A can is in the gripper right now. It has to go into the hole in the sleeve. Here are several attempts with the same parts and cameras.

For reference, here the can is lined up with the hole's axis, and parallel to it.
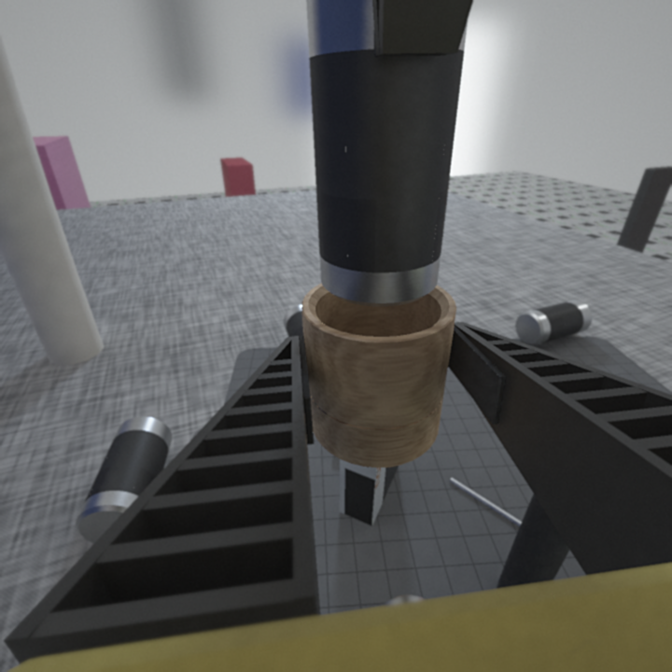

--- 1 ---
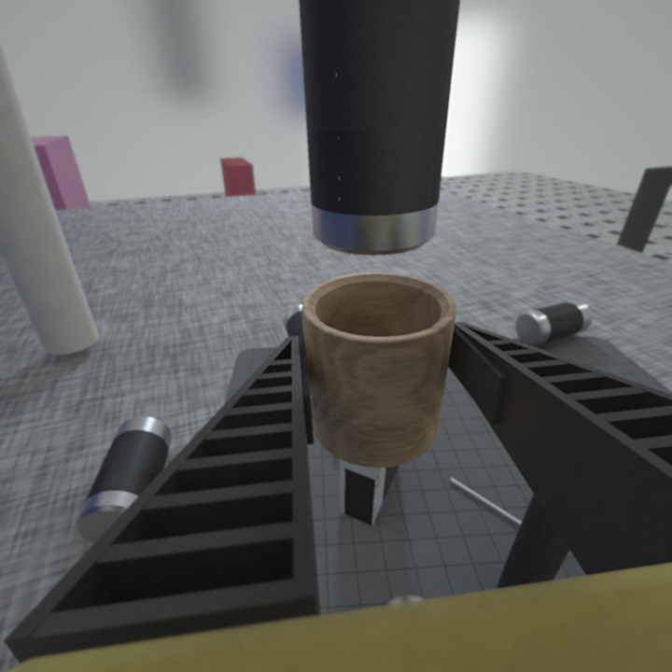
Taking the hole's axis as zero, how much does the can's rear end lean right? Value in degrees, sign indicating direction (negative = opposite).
0.0

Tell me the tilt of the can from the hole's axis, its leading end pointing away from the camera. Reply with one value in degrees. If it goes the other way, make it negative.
0.0

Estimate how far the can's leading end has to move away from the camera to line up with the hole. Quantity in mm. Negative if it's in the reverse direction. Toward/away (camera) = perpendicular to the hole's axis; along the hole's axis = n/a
-1.6

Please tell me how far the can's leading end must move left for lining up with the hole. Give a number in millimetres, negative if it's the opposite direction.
-1.8

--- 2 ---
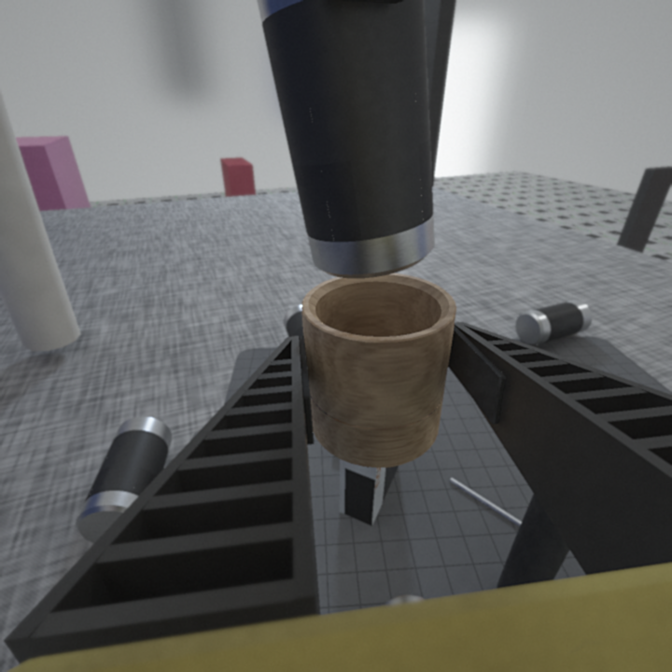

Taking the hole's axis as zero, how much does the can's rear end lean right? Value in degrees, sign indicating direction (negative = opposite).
-8.3

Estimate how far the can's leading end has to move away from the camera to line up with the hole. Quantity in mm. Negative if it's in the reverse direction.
1.4

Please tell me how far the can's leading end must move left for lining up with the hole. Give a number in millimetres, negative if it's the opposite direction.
-1.6

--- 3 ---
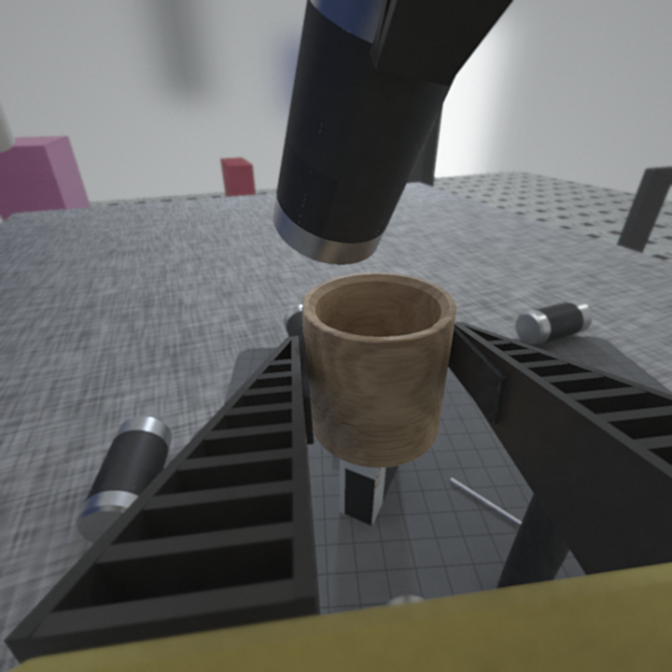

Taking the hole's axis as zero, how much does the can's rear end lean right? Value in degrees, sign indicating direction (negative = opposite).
17.0

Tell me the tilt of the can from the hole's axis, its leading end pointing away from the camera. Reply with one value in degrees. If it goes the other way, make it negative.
22.9

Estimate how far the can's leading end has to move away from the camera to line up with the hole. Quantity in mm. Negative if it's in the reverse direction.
-14.6

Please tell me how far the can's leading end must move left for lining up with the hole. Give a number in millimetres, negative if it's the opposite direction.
-15.8

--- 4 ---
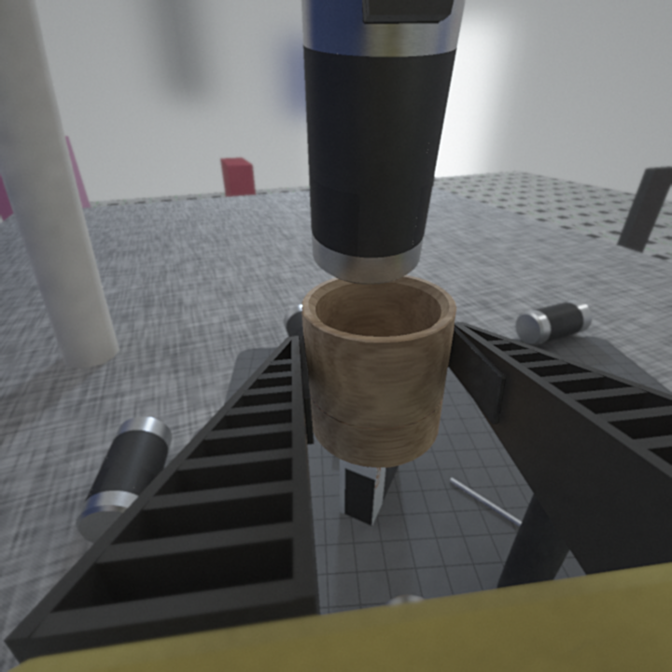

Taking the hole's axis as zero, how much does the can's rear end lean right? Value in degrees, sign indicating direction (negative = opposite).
2.8

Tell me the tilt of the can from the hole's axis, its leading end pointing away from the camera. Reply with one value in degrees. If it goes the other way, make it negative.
12.0

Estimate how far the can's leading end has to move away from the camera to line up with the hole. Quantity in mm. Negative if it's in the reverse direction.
-12.6

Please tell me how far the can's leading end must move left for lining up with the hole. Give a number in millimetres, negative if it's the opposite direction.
-4.1

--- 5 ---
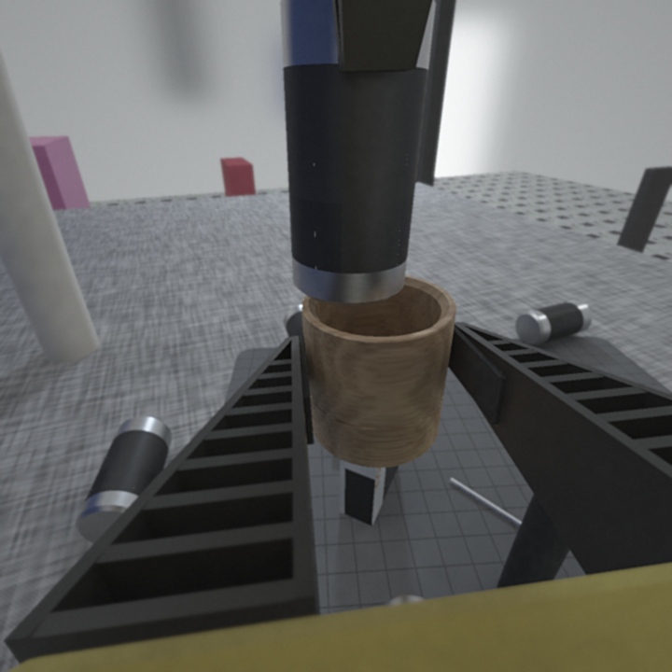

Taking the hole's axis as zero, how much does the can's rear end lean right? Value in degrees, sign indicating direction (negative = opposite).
2.4

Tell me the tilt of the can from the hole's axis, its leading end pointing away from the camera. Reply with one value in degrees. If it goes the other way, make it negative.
-0.8

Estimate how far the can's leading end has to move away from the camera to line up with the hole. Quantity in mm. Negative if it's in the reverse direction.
-3.8

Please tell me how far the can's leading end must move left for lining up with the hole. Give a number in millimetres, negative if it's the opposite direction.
-9.1

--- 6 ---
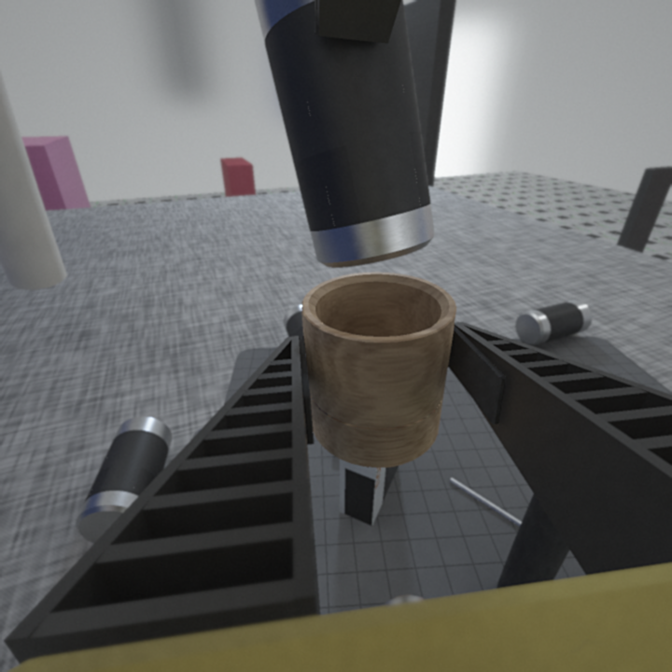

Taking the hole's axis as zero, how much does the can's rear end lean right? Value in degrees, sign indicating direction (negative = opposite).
-12.3

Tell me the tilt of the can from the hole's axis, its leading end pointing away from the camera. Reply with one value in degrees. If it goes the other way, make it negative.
-10.3

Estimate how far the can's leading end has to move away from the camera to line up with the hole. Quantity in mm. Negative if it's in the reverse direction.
-1.5

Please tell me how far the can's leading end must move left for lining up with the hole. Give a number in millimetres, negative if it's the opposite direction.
-1.0

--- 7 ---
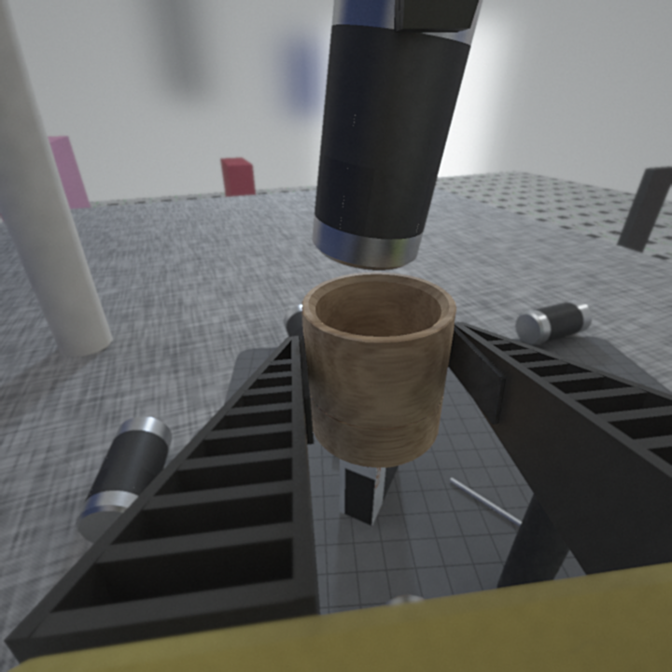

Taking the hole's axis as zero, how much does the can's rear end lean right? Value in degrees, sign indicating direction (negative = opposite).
8.9

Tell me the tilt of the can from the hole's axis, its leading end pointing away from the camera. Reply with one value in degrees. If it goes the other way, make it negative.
2.4

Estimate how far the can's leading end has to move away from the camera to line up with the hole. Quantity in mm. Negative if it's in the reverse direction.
-14.5

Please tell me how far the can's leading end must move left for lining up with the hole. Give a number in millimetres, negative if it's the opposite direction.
-4.7
